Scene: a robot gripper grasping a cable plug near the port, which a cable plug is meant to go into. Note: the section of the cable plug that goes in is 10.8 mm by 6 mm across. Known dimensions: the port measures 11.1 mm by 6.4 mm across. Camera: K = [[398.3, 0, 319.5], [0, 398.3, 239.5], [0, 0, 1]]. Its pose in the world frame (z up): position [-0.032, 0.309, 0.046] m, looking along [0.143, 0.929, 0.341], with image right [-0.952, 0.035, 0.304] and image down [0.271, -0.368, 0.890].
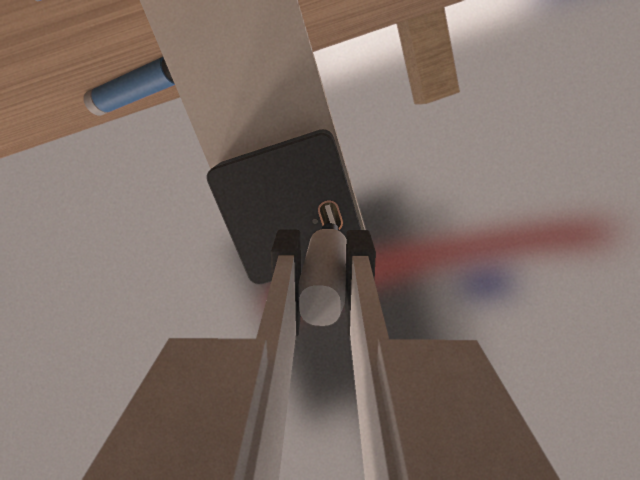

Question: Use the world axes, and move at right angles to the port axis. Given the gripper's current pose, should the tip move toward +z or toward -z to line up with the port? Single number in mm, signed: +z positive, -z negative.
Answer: -3
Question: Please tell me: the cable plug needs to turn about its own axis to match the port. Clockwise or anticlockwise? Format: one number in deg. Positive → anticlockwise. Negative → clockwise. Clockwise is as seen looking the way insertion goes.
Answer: +17.7
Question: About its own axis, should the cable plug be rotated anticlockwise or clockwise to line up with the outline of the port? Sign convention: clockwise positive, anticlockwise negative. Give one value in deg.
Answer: -17.7
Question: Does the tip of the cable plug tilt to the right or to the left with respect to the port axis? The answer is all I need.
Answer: Right
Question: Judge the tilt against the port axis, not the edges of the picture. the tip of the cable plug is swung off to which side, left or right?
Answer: right
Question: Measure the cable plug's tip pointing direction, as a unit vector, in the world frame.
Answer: [-0.05, 1.00, 0.00]
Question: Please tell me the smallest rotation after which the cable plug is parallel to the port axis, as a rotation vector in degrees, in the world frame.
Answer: [0, 0, -3]
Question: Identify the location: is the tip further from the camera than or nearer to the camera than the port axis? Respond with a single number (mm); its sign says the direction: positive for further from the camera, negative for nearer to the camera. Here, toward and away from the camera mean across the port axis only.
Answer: +3
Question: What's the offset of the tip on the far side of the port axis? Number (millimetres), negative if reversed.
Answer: +3
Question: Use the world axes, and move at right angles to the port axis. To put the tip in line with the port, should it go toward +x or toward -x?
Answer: -x
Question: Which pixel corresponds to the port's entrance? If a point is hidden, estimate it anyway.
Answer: (330, 216)
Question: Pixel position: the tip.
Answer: (330, 237)
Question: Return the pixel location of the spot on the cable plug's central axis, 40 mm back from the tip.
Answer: (321, 297)
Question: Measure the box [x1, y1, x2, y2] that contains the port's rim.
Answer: [319, 202, 340, 230]
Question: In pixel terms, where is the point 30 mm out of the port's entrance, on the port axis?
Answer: (329, 247)
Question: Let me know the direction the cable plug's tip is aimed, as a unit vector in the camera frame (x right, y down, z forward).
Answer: [0.08, -0.38, 0.92]
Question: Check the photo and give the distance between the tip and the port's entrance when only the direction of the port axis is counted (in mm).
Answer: 15 mm
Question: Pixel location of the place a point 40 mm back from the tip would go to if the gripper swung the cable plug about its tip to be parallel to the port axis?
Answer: (328, 296)
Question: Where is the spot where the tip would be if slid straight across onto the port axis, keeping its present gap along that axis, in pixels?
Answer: (330, 230)
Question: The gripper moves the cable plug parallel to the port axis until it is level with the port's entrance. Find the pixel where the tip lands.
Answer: (330, 223)
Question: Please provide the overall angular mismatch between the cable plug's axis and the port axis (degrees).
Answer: 2.7°
